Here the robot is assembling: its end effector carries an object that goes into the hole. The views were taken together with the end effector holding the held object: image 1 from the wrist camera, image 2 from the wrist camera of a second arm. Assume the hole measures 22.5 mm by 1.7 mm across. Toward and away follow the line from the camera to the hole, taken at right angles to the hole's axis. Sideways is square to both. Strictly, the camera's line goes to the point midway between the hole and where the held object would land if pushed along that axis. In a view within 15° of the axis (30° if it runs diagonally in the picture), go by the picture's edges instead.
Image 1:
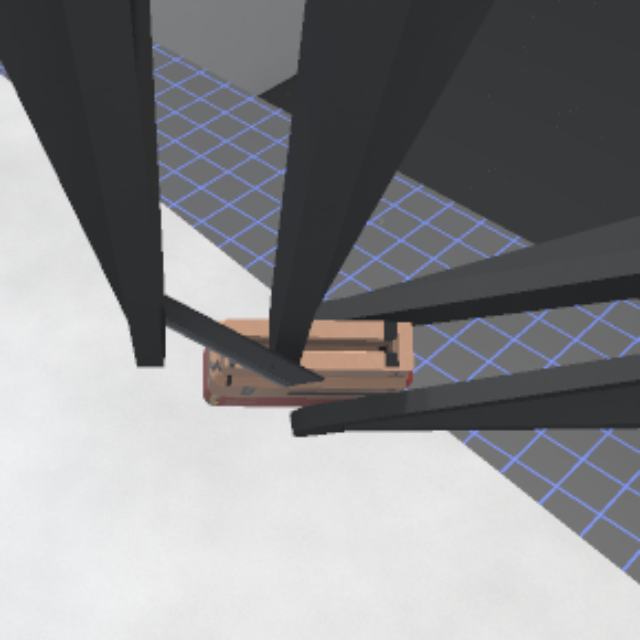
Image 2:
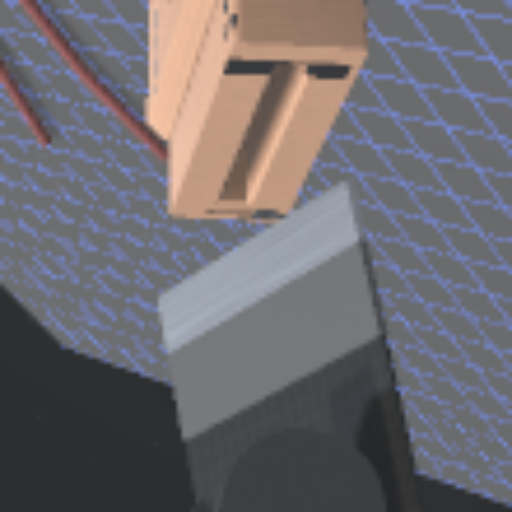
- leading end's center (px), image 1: [219, 351]
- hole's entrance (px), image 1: [319, 344]
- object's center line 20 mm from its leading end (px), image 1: [234, 343]
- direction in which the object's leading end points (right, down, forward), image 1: [-0.10, 0.05, 0.99]
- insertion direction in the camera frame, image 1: [-0.09, 0.23, 0.97]
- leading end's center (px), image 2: [250, 241]
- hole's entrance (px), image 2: [261, 140]
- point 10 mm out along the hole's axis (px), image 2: [264, 302]
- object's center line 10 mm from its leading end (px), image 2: [280, 391]
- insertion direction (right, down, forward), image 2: [-0.01, -0.90, 0.43]
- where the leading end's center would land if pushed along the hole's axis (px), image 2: [250, 224]
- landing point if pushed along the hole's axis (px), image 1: [218, 353]
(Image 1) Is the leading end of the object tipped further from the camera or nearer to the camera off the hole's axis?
further
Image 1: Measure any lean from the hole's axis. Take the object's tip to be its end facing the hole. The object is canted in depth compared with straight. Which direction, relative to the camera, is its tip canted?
Away from the camera
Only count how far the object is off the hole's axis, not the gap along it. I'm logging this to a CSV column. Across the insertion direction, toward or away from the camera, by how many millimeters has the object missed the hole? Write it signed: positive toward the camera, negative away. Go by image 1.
9
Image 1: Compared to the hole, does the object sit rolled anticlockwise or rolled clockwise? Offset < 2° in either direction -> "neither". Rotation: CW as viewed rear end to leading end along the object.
clockwise
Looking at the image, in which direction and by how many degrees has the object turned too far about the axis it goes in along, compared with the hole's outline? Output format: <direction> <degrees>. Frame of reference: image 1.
clockwise 26
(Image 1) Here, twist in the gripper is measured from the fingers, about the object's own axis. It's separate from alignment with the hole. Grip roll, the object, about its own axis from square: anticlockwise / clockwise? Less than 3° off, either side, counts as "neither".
clockwise
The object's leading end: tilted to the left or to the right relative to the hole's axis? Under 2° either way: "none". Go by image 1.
left
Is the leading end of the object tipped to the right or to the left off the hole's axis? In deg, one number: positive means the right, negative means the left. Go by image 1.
-5
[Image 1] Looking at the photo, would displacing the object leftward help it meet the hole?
No
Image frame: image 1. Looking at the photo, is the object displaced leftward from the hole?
Yes
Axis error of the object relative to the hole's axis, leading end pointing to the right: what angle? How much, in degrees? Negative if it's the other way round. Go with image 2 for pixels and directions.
-10
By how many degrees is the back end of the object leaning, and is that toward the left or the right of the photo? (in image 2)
10°, toward the right.
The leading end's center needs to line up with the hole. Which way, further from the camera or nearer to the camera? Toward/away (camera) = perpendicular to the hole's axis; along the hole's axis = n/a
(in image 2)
nearer
